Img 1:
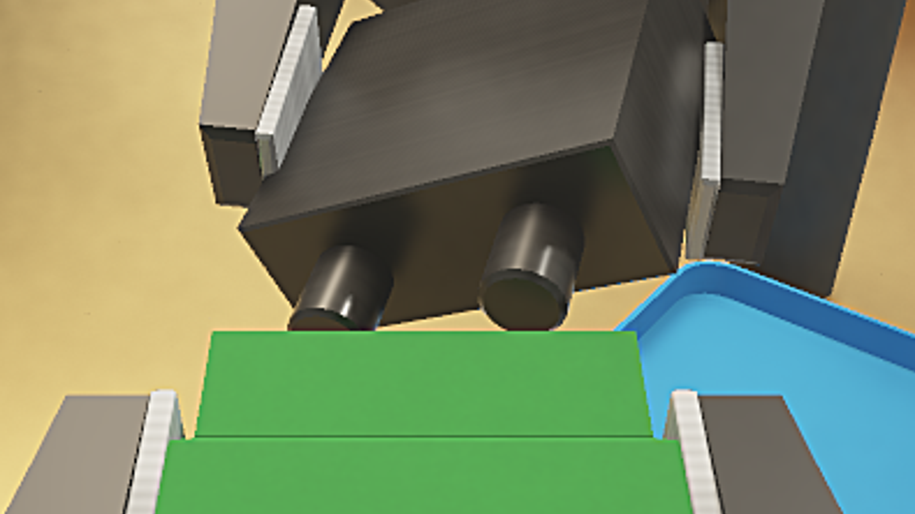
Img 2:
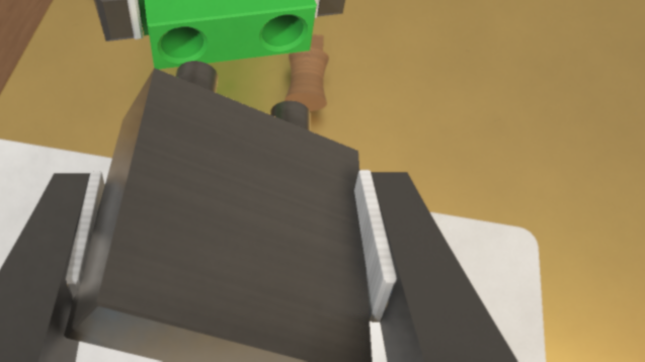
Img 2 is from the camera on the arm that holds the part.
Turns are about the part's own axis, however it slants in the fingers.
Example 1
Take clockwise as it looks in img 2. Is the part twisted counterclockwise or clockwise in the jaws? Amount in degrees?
Clockwise, 27 degrees
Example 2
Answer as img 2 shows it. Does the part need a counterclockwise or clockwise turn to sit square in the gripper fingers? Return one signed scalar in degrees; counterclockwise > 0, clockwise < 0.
27
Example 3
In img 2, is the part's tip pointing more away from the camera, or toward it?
Away
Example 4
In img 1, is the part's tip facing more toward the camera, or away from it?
Toward
